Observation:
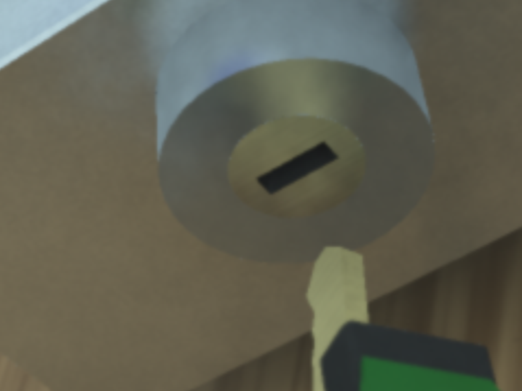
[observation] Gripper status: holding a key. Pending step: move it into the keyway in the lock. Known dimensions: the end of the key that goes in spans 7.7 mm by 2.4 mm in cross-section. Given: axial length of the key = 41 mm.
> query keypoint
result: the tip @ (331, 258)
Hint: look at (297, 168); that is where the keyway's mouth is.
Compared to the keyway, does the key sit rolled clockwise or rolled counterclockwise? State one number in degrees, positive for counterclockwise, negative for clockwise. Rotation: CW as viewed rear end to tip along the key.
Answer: 29

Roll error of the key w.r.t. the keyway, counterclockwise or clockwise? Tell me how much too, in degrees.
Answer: counterclockwise, 29°

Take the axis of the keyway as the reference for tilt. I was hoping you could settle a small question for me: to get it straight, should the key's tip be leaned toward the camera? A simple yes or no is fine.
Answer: Yes

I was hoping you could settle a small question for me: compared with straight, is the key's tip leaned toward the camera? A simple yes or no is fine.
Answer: No

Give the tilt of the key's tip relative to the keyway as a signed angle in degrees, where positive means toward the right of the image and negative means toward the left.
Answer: +3°

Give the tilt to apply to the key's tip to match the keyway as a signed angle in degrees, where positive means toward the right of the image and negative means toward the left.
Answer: -3°

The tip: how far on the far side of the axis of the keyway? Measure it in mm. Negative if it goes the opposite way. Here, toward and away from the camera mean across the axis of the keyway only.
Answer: 9
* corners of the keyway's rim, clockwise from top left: (255, 178), (324, 140), (339, 157), (271, 194)
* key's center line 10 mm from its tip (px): (335, 326)
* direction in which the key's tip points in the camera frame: [0.01, -0.63, 0.78]
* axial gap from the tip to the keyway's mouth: 5 mm
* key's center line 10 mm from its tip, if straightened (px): (342, 334)
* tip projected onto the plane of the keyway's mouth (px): (326, 226)
